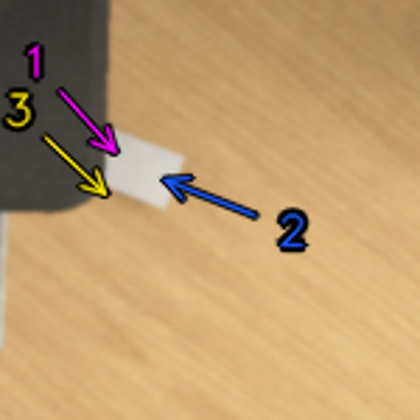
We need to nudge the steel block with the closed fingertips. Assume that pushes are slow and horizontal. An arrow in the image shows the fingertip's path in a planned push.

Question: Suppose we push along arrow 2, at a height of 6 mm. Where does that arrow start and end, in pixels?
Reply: From [254, 215] to [165, 180]

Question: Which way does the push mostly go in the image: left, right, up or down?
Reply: left

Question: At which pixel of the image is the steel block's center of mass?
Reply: [129, 165]

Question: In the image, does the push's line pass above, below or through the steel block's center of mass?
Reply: Through it

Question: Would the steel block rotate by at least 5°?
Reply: No
